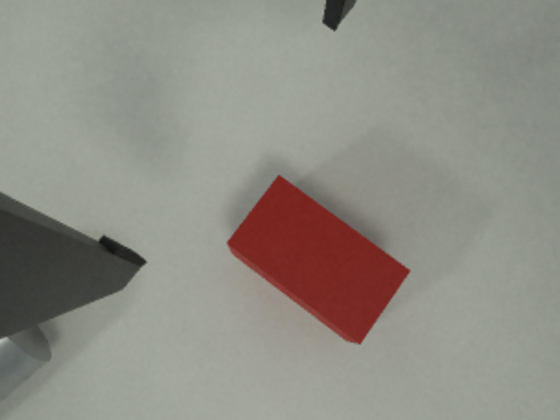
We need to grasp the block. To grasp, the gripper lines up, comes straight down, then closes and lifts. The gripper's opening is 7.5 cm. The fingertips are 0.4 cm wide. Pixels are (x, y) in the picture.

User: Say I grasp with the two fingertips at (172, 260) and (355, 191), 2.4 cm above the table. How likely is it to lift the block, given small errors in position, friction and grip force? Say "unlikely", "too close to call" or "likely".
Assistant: too close to call
